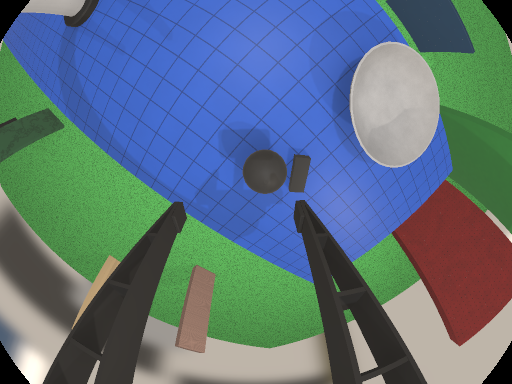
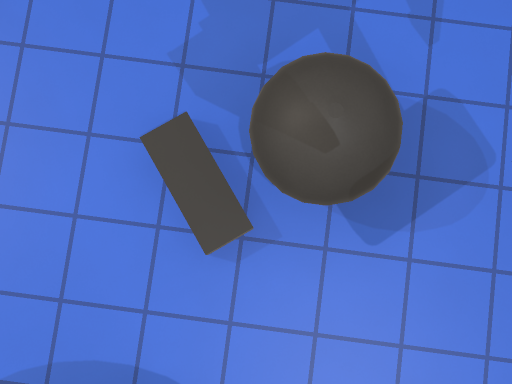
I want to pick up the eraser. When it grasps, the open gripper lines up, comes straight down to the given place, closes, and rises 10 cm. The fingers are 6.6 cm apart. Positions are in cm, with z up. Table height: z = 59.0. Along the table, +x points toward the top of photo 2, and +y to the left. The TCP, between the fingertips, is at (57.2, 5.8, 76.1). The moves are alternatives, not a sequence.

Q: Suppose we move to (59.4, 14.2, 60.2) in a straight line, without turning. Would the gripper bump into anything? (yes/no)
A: yes

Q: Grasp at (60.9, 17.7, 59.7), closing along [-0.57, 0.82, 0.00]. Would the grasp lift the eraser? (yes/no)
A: no

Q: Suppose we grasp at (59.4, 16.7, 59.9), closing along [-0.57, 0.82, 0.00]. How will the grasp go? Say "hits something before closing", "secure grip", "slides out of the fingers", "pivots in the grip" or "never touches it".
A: secure grip
